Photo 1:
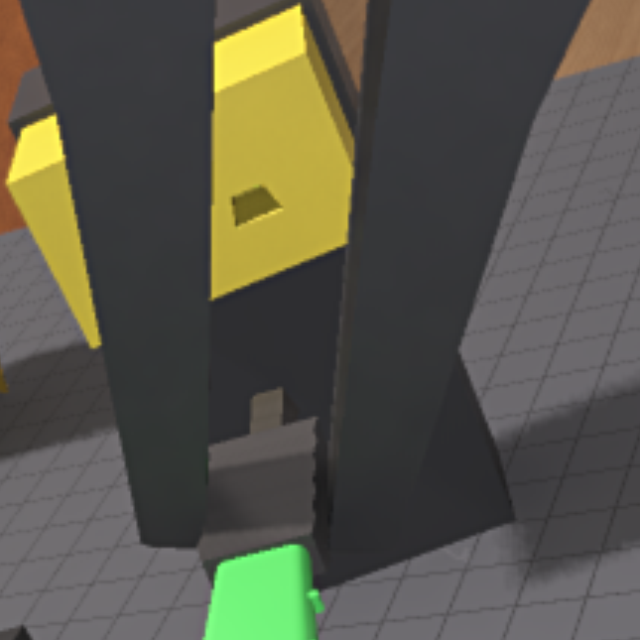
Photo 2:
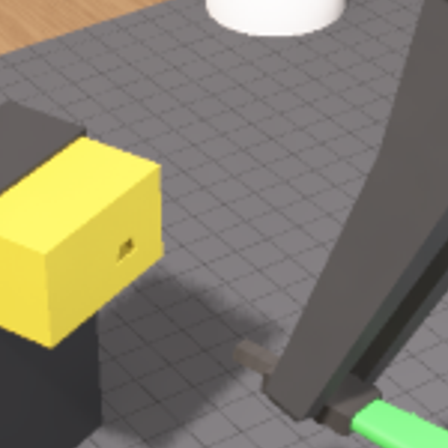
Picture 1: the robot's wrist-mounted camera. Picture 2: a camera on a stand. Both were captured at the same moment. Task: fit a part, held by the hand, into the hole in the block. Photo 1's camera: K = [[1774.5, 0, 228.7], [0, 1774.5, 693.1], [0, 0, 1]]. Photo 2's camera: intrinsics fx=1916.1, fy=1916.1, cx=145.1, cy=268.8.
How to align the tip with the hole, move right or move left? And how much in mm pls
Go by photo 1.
Left, 1 mm
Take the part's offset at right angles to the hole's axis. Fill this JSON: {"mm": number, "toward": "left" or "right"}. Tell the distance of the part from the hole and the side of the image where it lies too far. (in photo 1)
{"mm": 1, "toward": "right"}
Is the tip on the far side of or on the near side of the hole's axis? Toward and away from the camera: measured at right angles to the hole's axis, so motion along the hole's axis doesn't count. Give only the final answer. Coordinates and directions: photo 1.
Far side
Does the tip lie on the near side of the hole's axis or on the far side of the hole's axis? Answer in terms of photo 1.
Far side
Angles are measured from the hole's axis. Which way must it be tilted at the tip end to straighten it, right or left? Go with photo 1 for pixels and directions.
left
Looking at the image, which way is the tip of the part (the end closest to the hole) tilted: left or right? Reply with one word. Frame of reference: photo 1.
right
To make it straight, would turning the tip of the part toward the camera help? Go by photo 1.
No
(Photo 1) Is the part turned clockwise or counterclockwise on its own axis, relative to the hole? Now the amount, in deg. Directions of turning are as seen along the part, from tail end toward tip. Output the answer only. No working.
Clockwise, 5°
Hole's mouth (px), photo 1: [253, 204]
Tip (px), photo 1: [272, 402]
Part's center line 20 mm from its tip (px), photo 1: [265, 527]
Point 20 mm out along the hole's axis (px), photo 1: [255, 284]
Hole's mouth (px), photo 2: [126, 249]
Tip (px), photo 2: [240, 347]
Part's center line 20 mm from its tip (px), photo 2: [337, 399]
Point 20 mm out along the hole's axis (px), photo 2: [222, 287]
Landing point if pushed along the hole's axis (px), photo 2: [120, 298]
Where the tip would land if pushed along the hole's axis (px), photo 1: [267, 292]
